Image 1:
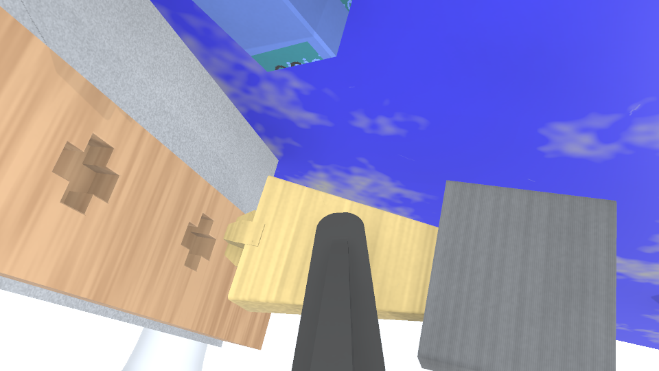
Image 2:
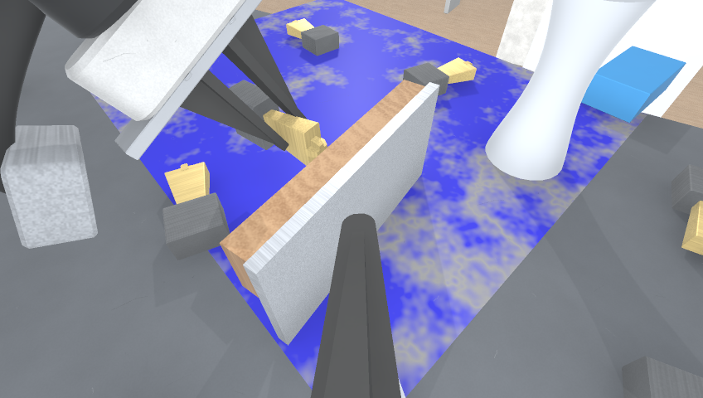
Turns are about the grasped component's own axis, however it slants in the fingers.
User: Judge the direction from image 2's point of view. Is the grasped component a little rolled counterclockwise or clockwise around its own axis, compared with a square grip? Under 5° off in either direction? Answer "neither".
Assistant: clockwise

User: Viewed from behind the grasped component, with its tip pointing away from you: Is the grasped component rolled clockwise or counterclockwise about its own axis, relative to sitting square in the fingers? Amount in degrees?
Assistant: 24° counterclockwise

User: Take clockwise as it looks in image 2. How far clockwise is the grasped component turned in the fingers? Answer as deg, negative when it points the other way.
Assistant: 24

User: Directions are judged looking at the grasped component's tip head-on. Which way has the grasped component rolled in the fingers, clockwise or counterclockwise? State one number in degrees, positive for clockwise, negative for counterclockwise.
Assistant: 24
